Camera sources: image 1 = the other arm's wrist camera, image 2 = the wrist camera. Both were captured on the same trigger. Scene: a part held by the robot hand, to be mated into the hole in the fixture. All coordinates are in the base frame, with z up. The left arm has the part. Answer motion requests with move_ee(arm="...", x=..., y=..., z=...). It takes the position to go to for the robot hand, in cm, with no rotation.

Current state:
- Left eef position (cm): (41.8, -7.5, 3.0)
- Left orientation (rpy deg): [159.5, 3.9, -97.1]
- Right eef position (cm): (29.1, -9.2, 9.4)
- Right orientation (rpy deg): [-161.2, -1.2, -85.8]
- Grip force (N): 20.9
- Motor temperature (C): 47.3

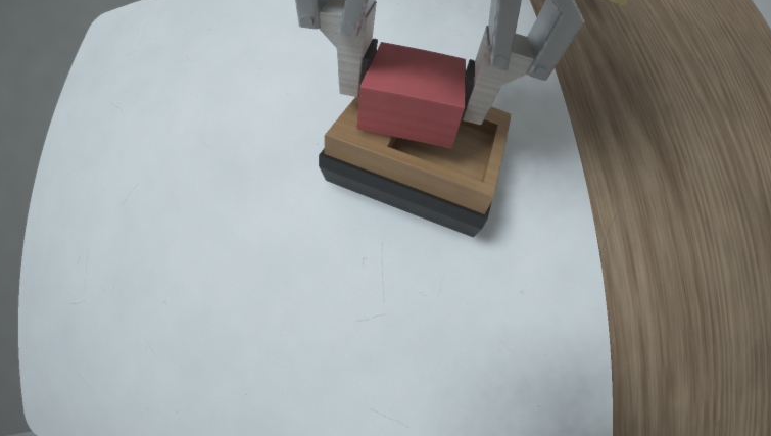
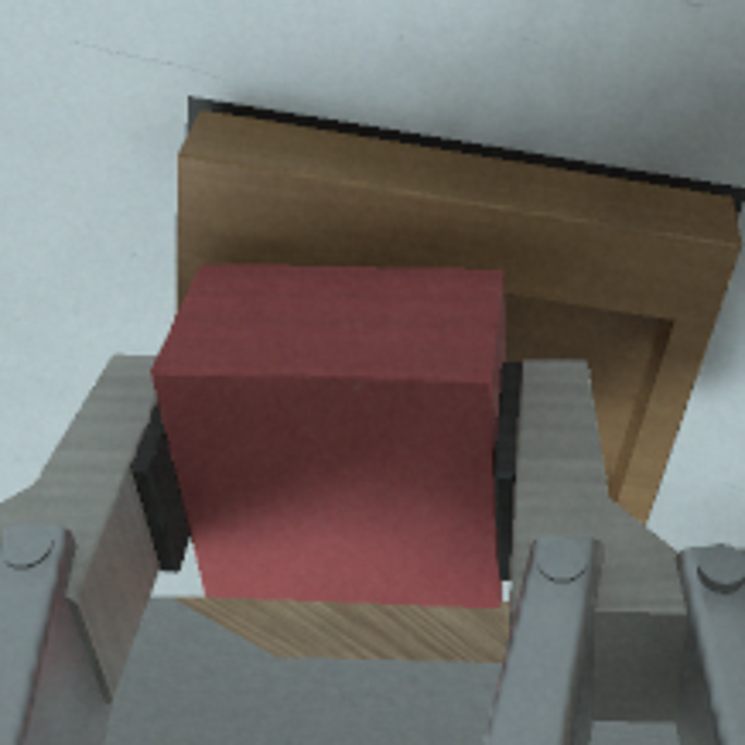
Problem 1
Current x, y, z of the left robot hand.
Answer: (41.8, -7.5, 3.0)
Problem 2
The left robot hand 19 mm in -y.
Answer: move_ee(arm="left", x=41.8, y=-9.4, z=3.0)
